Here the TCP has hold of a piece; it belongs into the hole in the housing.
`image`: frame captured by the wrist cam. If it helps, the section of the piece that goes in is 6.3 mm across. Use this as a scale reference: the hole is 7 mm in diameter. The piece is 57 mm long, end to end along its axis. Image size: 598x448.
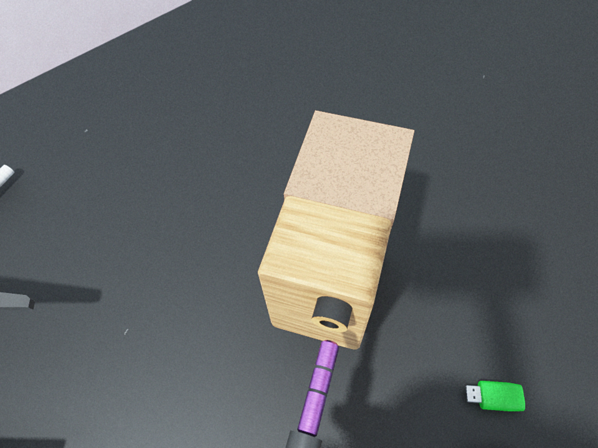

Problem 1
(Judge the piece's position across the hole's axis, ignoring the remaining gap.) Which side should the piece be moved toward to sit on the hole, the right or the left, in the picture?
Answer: left
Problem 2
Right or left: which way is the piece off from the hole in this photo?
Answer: It's off to the right.
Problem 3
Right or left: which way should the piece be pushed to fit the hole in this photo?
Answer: It should be pushed to the left.
